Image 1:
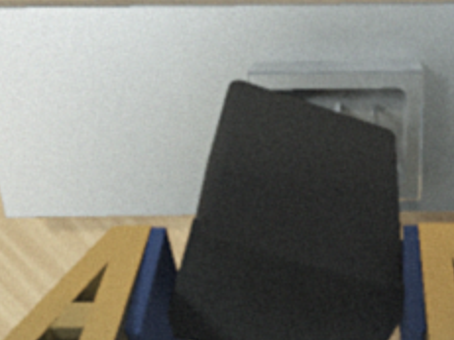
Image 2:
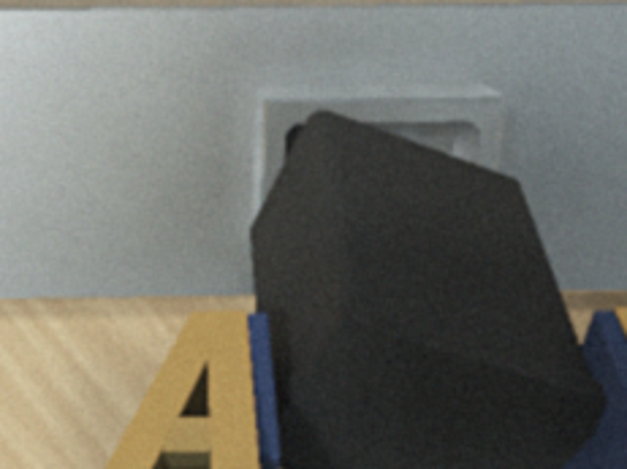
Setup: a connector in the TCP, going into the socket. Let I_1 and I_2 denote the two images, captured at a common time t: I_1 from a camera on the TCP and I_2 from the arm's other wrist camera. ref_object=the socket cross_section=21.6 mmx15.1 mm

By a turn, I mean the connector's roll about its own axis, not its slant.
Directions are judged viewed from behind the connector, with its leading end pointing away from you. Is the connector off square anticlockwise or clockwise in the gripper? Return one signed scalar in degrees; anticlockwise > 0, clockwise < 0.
-21.4

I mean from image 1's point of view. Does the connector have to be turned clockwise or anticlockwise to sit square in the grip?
anticlockwise

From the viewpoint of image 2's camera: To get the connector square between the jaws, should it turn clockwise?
no

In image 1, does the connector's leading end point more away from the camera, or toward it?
away

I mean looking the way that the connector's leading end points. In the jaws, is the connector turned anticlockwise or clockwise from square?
clockwise
